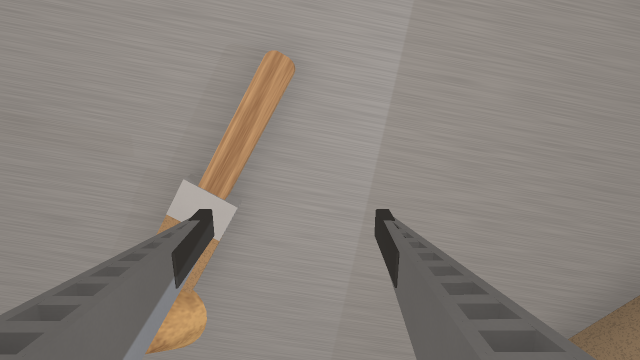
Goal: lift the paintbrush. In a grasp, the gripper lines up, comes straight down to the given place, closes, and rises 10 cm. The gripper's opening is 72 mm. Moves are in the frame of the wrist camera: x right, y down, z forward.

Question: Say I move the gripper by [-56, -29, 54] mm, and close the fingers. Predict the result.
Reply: It's held firmly, and lifts cleanly.

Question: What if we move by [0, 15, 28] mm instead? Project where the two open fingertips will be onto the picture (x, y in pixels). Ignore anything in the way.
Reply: [230, 244] and [366, 244]

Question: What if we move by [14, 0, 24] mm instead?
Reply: [255, 216] and [394, 216]

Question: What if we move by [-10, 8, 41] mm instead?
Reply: [219, 228] and [345, 228]

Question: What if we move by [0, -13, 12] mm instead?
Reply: [221, 192] and [370, 192]

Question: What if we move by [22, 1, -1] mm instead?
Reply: [261, 225] and [423, 225]

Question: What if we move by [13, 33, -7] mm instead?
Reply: [239, 302] and [408, 301]

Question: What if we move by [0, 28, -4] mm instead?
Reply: [211, 287] and [376, 286]
